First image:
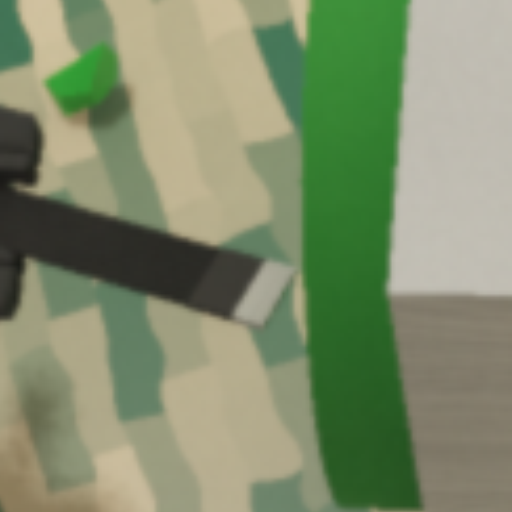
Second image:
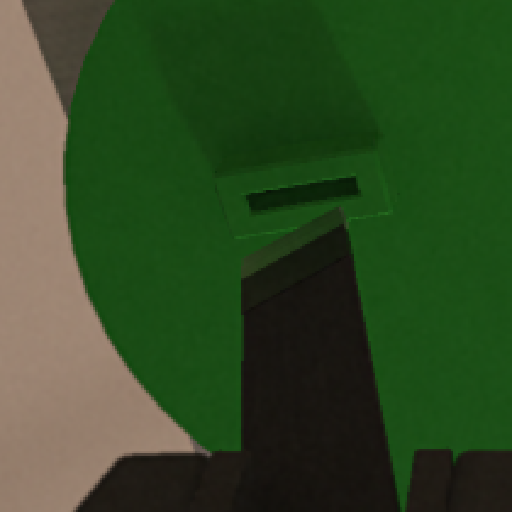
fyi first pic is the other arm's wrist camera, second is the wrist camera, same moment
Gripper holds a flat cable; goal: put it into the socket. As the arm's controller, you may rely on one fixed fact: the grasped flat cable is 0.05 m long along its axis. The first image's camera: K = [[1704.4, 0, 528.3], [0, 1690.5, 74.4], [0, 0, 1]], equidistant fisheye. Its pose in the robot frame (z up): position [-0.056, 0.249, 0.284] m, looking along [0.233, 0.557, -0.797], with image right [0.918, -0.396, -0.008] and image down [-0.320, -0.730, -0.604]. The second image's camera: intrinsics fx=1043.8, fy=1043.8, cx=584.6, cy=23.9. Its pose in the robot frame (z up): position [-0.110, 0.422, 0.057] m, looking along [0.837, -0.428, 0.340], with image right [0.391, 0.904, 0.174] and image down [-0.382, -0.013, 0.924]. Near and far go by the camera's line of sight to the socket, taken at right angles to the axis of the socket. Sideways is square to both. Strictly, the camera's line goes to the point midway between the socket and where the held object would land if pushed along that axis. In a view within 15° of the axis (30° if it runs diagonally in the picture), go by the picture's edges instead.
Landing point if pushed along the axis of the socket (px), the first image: [317, 299]
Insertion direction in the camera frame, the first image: [1.00, 0.01, -0.02]
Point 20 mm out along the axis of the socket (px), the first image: [159, 302]
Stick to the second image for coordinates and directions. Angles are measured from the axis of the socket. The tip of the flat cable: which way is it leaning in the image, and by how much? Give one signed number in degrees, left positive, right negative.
13°
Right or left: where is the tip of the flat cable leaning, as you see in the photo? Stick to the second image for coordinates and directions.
left
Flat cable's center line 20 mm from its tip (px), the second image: [303, 351]
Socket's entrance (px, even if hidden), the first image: [319, 306]
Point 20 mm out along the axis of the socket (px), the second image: [243, 317]
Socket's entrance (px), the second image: [301, 195]
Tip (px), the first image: [280, 299]
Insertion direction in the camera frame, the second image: [-0.02, -0.34, 0.94]
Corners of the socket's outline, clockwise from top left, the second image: [244, 195], [354, 177], [359, 195], [250, 213]
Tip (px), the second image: [294, 236]
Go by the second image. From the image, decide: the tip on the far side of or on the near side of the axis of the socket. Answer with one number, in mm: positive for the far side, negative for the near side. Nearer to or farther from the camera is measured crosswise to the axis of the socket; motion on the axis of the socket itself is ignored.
1.6
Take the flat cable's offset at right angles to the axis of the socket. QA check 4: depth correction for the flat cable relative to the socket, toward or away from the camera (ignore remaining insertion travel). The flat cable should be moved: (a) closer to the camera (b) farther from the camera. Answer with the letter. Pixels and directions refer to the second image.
a
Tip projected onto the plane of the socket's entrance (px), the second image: [305, 211]
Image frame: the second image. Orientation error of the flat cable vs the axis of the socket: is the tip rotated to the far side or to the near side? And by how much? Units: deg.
Far side, 11 degrees
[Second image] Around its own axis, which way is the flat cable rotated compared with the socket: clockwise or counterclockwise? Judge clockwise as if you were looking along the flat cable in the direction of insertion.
Counterclockwise
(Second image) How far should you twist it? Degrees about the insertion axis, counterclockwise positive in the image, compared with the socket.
-14
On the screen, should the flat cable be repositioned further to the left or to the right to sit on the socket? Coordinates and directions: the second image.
It should be repositioned further to the left.
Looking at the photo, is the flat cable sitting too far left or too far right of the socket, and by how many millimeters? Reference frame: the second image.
Too far right, 1.0 mm
